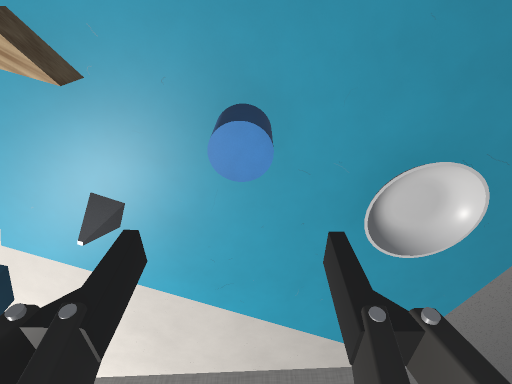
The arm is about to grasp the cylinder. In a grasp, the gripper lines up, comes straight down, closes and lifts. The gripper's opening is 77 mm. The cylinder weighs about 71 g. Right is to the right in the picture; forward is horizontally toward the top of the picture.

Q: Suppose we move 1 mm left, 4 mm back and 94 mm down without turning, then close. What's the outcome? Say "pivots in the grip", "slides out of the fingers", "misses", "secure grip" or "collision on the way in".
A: misses

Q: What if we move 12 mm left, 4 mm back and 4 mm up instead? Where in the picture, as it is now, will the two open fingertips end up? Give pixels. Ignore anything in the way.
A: (113, 259) and (296, 261)

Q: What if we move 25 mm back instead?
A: (154, 286) and (318, 287)

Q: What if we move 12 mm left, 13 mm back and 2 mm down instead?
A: (125, 265) and (295, 266)

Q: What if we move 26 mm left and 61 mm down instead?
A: (136, 176) and (263, 176)
